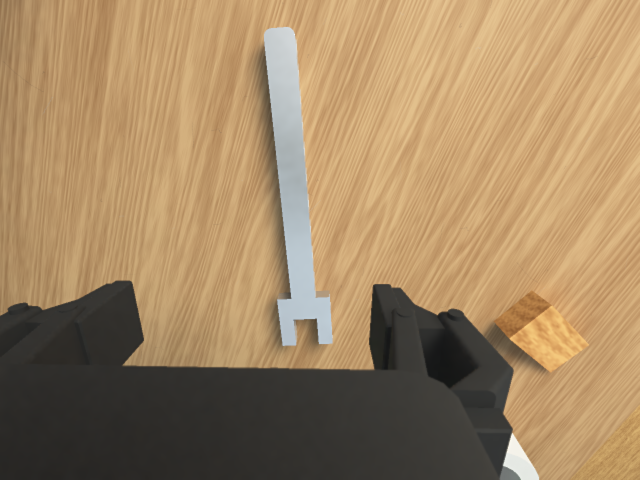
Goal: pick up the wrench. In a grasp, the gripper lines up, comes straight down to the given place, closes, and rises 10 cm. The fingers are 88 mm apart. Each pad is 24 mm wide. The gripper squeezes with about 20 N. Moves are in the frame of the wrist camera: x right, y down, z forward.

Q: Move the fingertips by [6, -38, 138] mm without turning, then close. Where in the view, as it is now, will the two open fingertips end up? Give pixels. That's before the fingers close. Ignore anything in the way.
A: [244, 226] and [351, 227]

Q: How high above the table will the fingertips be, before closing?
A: 15 mm

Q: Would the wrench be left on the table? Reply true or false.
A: true
